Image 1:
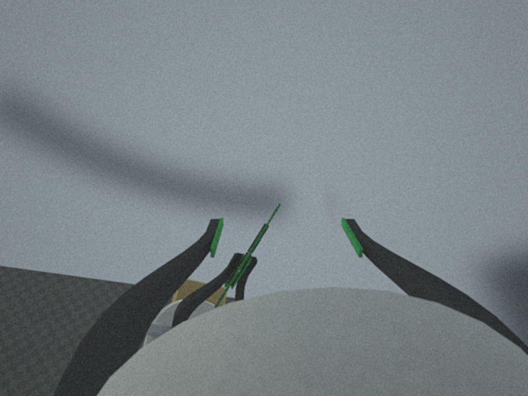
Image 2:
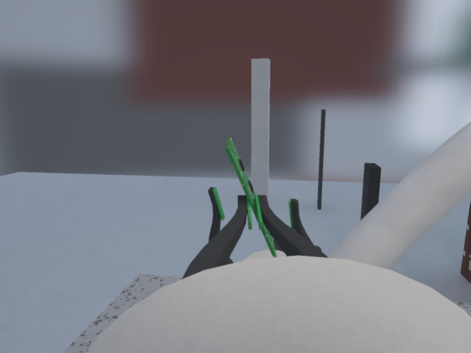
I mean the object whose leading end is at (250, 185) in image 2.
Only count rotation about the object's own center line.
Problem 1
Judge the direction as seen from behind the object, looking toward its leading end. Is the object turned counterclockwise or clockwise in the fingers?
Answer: Counterclockwise
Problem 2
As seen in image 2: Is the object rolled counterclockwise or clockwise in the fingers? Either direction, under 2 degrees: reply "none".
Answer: Counterclockwise
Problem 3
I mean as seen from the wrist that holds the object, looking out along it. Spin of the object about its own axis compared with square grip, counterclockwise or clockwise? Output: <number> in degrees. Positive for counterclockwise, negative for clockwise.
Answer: 23.1
